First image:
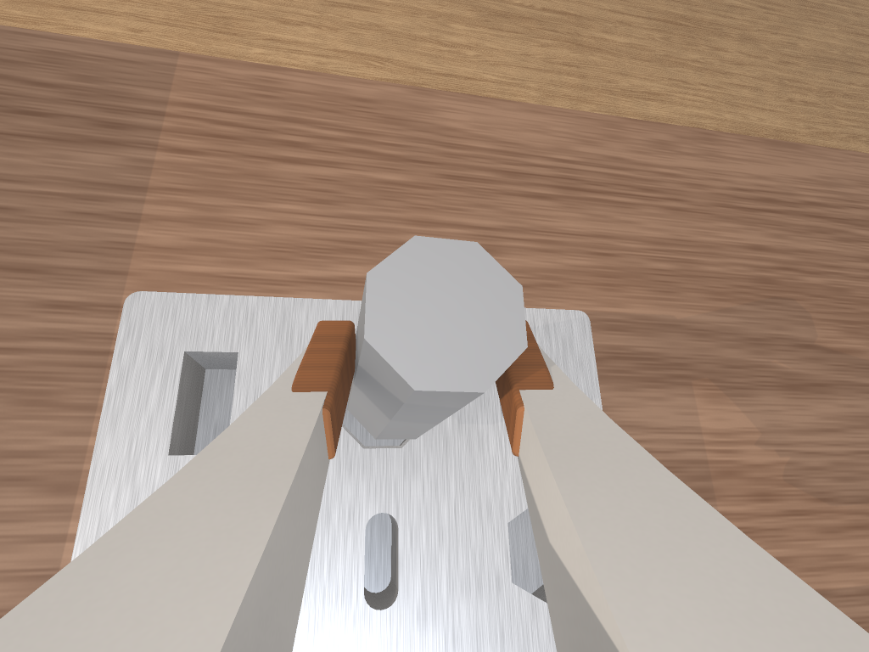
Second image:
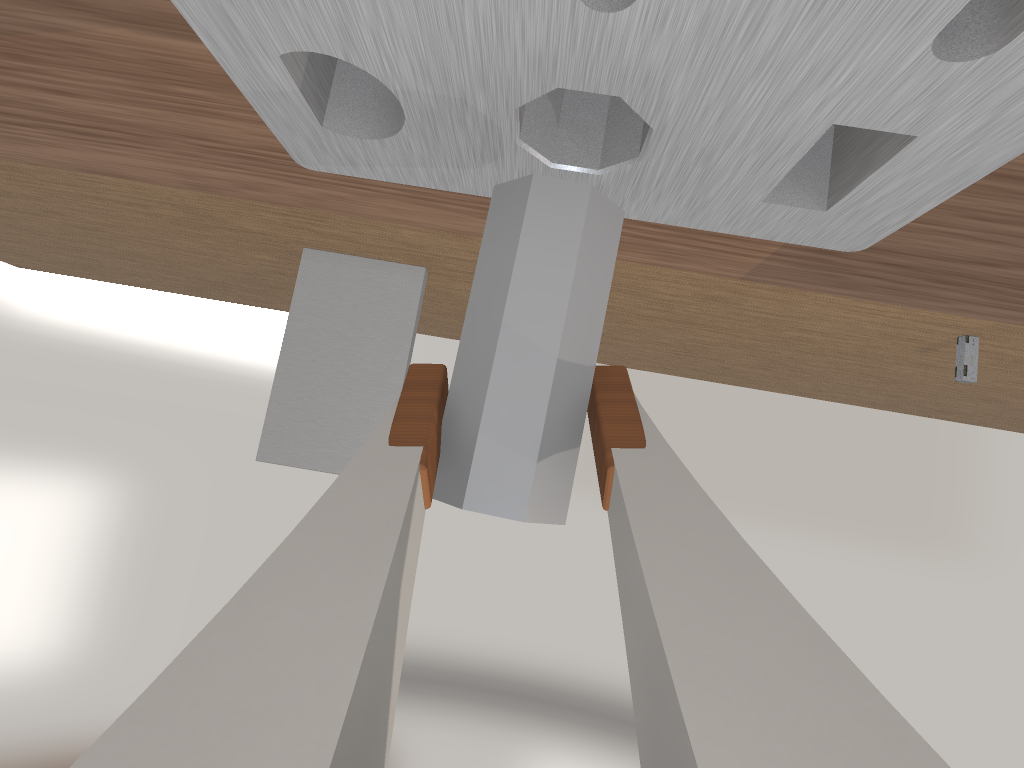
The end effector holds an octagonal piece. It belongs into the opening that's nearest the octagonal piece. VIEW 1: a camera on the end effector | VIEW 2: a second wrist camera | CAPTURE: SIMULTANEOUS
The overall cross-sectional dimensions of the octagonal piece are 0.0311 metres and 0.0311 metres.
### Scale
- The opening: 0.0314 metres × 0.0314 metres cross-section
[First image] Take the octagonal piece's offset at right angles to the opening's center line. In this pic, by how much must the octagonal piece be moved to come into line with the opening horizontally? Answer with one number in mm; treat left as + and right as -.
+2.8 mm
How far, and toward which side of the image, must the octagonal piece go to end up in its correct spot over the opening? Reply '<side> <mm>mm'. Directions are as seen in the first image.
left 2.8mm
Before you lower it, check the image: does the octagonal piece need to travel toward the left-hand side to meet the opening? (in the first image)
Yes
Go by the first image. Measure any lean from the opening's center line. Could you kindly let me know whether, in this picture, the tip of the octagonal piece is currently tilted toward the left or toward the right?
The tip is tilted toward the left.
